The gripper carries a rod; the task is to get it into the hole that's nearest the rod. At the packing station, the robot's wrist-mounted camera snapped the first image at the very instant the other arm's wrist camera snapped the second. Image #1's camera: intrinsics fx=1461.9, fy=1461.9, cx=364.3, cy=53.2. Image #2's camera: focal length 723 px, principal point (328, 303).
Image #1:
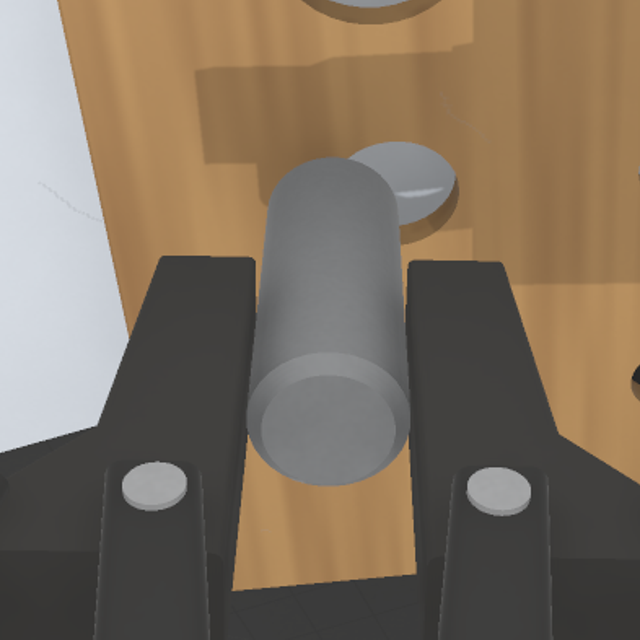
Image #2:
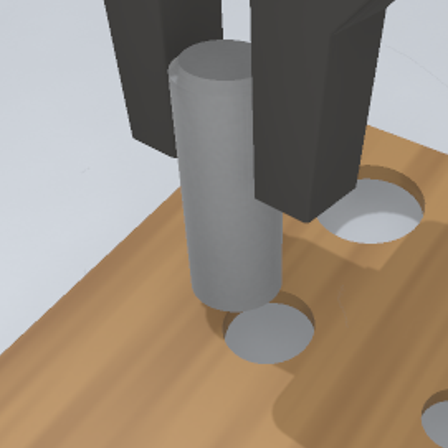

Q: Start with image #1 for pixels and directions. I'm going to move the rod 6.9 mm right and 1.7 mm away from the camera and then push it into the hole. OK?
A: Not yet. Swing the rod's back end 8.8° away from the camera, pivoting on its leading end. Then make that move, and push it straight in.
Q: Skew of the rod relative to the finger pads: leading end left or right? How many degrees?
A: 0.0°
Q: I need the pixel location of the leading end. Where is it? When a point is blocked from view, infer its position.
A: (333, 209)
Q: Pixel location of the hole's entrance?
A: (393, 195)
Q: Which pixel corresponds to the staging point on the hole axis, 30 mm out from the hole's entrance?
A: (416, 387)
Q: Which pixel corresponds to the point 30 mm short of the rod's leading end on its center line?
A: (329, 372)
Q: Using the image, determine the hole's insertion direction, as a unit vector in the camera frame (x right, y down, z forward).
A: [-0.06, -0.53, 0.84]
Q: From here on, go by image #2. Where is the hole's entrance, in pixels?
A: (268, 325)
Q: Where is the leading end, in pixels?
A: (237, 287)
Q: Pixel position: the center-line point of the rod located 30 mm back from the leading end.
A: (228, 119)
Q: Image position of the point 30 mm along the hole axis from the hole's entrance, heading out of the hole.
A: (253, 186)
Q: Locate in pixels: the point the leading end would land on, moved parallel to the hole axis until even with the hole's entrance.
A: (239, 301)
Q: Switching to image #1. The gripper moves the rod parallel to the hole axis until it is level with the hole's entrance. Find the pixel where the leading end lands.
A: (331, 188)
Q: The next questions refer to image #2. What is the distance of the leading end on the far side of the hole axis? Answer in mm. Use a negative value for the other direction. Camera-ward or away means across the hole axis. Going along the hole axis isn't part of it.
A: 5.8
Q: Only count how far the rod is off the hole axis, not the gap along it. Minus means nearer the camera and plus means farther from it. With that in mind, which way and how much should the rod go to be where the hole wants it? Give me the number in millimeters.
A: -5.8 mm
